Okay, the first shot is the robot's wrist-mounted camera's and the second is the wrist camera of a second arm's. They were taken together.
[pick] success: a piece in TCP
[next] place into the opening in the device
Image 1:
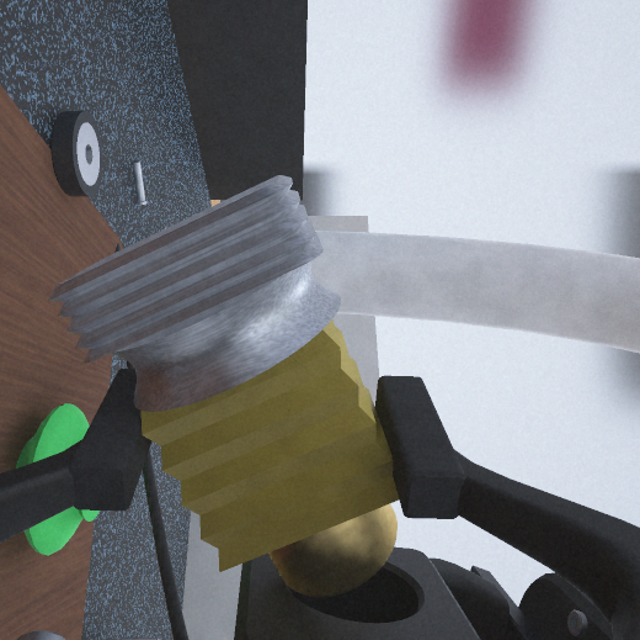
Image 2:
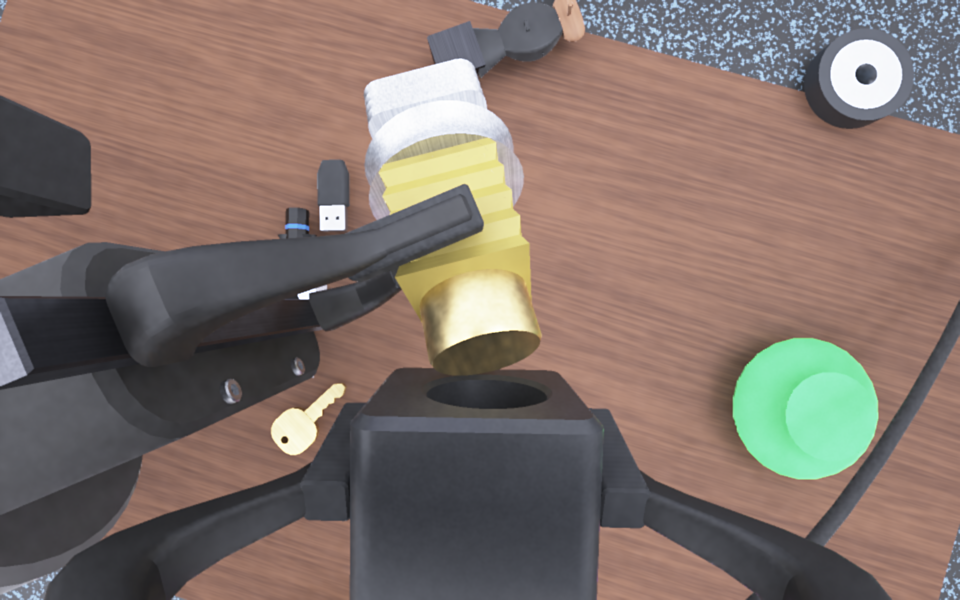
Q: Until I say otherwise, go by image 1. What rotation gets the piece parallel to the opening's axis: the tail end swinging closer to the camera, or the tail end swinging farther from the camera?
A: farther

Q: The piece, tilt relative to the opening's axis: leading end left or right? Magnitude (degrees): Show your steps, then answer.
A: Leading end at (339, 545)
50 mm back along its center line: (221, 313)
If it were straight, that would be at (361, 280)
The difference has a component of 125.3 px left
At about 5.41 px/mm, that's 125.3 / 5.41 = 23.2 mm
Its tail end leans asin(23.2 / 50) = 28° that way, so its leading end points right
Answer: 28 degrees right

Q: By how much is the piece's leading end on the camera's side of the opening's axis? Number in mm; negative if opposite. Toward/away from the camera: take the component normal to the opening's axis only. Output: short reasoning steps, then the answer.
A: Image 1: leading end at (339, 545), opening at (352, 582)
Image 2: leading end at (487, 354), opening at (486, 389)
Let g be the gap along the axis, d the offset away from image 1's camera, and s the offset to the right in image 1
s ≈ -3.0 mm
In image 1 it looks 5.7 mm out along the axis: 0.91 g + 0.42 d + 0.01 s = 5.7
In image 2 it looks -0.1 mm across the axis (right is positive): 0.99 d - 0.14 s = -0.1
Solving: g = 6.5 mm, d = -0.5 mm
Answer: 0.5
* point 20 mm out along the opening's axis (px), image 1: (361, 473)
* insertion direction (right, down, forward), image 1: [-0.09, 0.99, -0.06]
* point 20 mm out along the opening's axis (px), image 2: (489, 291)
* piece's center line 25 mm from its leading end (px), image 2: (463, 256)
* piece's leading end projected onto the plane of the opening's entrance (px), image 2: (486, 385)
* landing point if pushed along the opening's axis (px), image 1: (336, 580)

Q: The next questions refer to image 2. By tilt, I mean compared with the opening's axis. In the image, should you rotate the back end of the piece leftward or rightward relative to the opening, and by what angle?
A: Rightward, 14°

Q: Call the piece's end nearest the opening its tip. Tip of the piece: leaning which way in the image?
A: Right
